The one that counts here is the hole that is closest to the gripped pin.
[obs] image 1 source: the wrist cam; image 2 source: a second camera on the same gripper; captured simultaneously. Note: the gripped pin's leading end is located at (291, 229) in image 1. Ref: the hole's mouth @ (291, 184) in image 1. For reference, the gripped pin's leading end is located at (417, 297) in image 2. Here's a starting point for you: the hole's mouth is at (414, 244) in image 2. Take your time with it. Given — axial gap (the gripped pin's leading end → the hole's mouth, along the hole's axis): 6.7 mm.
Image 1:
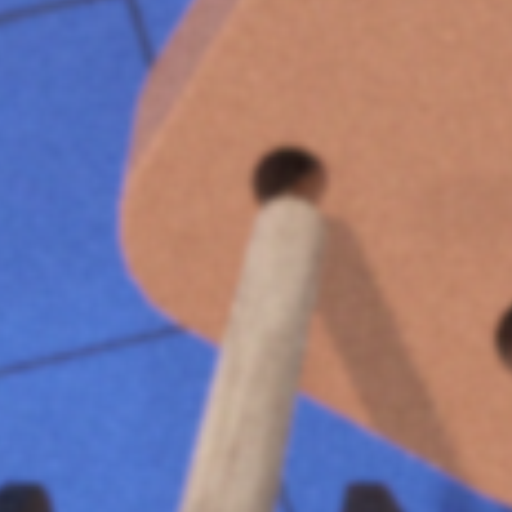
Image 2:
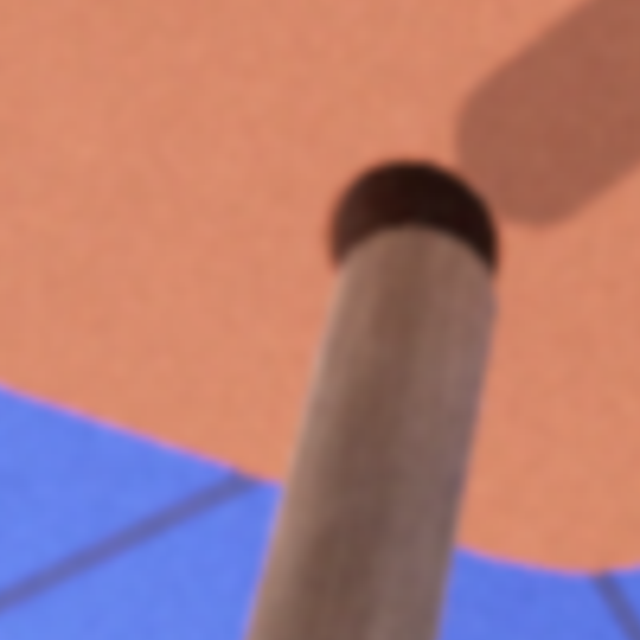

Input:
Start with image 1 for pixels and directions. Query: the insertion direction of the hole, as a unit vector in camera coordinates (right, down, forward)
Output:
[-0.12, -0.48, 0.87]
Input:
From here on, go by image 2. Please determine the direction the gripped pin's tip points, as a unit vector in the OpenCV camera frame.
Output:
[0.00, -0.56, 0.83]
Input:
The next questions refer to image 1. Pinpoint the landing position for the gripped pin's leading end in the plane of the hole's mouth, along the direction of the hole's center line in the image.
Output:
(289, 202)
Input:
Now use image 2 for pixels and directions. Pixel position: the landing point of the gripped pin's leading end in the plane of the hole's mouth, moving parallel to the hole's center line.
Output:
(455, 238)
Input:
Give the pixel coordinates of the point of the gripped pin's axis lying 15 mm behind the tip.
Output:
(376, 486)
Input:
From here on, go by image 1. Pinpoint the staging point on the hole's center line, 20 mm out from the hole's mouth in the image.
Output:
(296, 268)
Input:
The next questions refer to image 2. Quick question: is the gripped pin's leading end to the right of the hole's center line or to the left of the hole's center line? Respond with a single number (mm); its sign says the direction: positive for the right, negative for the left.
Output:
2
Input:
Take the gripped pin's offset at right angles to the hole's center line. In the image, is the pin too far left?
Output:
No
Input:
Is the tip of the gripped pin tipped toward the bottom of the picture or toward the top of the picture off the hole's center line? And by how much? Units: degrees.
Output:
5 degrees up
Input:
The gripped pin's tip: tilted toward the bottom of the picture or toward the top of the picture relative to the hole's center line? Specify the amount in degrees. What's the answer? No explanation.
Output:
5 degrees up
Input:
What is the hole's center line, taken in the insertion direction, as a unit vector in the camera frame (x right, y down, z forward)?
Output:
[0.12, -0.48, 0.87]
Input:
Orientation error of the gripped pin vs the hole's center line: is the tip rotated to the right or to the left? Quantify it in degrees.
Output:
7 degrees left
